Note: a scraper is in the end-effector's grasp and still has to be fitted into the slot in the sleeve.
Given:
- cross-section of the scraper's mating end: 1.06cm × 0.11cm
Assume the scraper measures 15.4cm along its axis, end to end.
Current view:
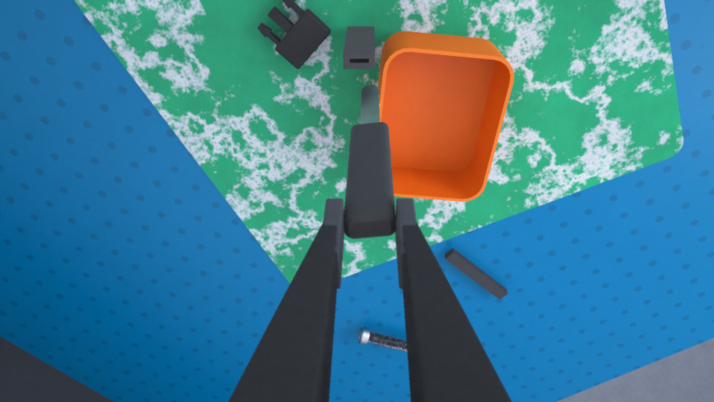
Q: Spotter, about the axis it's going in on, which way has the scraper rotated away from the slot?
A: Counterclockwise

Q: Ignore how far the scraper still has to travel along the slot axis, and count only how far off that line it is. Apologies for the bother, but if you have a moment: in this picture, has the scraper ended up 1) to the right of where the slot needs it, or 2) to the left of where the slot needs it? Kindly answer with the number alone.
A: 1

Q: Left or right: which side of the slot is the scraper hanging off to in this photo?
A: right

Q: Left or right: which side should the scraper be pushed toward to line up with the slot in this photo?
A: left

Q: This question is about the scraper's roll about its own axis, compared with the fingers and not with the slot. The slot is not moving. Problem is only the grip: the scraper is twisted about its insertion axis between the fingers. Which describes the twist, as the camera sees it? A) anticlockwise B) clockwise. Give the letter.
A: A

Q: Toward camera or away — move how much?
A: 13.2 mm toward the camera.
